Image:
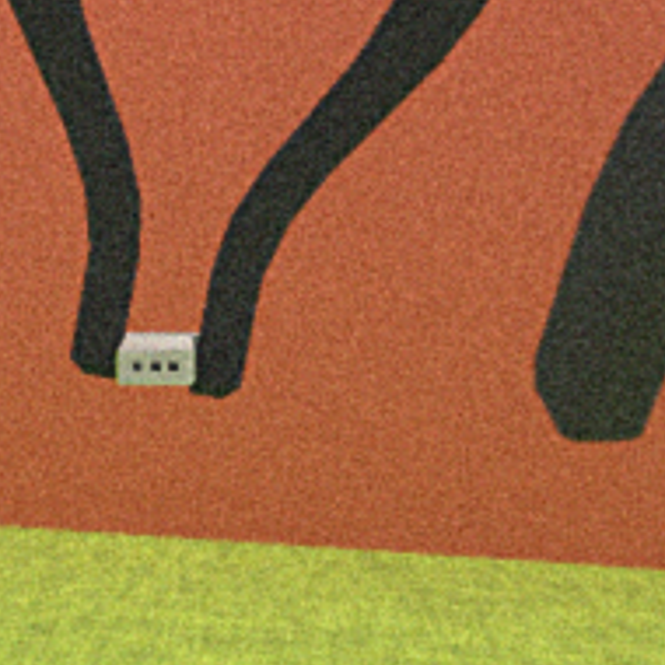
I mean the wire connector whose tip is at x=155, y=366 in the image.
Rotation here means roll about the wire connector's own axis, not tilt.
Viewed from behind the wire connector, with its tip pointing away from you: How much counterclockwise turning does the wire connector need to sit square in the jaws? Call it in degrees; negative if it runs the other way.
11
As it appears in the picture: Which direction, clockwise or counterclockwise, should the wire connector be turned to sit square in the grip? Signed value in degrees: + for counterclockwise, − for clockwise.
-11
